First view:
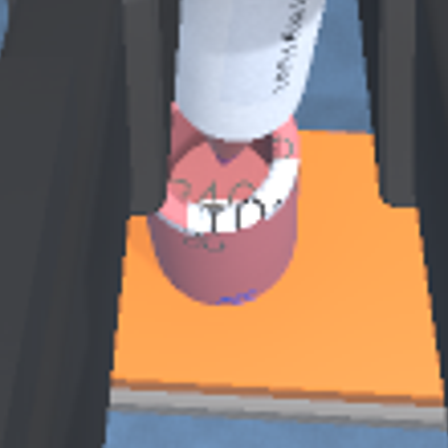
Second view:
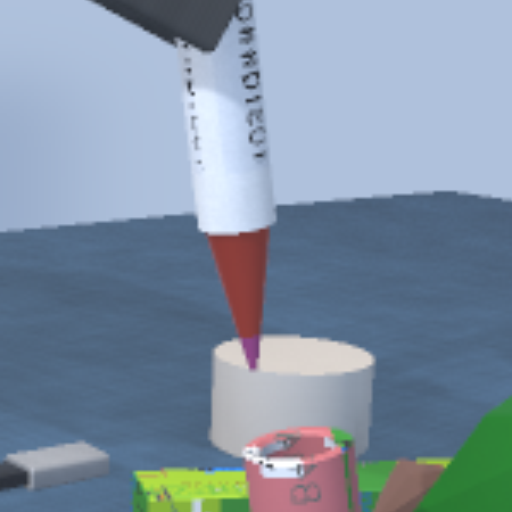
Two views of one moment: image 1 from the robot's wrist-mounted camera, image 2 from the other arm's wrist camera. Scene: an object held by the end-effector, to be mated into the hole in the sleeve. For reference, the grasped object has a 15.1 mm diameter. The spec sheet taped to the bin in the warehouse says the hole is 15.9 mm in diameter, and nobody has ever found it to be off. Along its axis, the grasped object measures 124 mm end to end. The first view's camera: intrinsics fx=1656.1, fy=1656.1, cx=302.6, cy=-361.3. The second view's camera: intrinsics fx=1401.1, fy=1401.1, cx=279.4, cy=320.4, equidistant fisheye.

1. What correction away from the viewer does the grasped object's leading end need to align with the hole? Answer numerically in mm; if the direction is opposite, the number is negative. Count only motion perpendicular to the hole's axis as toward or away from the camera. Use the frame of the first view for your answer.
7.5
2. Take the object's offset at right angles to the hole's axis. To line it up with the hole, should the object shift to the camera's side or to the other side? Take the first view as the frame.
the other side
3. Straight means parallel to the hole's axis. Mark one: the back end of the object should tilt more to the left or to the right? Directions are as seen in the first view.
left
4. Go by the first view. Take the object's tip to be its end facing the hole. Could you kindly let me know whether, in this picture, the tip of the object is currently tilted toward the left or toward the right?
The tip is tilted toward the left.
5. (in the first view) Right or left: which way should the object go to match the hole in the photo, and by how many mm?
Left, 0.9 mm
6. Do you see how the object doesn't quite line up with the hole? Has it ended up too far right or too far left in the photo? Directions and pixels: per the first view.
It's ended up too far right.
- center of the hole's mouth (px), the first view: (216, 146)
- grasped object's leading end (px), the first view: (224, 159)
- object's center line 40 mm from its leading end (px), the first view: (242, 39)
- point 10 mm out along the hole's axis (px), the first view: (213, 122)
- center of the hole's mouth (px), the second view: (298, 444)
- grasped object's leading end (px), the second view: (253, 369)
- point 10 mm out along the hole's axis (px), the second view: (292, 397)
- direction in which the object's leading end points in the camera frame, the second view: [0.10, 0.95, 0.31]
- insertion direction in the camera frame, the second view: [0.12, 0.97, 0.23]
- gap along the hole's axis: 17.7 mm
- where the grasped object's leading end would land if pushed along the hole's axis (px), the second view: (264, 453)
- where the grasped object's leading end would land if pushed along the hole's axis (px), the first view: (228, 201)
